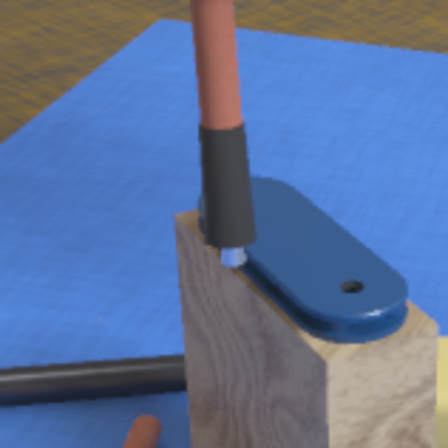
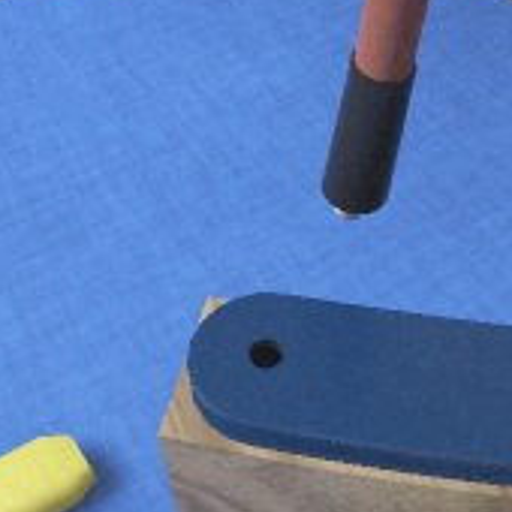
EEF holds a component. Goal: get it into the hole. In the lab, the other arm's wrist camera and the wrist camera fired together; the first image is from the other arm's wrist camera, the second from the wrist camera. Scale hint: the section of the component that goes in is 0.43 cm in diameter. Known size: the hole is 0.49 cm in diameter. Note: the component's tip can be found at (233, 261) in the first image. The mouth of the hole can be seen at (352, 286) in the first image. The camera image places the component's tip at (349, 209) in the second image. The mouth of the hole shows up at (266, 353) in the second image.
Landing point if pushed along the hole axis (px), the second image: (346, 246)
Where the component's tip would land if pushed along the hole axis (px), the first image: (235, 299)

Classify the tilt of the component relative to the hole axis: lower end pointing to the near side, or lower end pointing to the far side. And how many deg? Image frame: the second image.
2° to the far side
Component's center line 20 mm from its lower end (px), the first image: (225, 163)
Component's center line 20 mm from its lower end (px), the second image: (373, 108)
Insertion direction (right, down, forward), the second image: [0.10, 0.78, 0.61]

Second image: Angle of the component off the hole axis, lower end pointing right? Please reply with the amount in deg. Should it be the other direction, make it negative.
-6

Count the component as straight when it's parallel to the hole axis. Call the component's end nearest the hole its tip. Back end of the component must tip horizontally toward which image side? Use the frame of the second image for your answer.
Left
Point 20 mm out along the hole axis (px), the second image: (263, 262)

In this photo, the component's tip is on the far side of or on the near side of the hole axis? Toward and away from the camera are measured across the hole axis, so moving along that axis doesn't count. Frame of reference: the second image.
Far side

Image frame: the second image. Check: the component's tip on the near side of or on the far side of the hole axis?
Far side
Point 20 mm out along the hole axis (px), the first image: (351, 198)

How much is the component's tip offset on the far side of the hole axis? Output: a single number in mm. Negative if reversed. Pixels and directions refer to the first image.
-2.9

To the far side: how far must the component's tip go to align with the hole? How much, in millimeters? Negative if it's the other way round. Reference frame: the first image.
2.9

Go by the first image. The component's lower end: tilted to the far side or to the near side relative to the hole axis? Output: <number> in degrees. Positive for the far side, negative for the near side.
-7
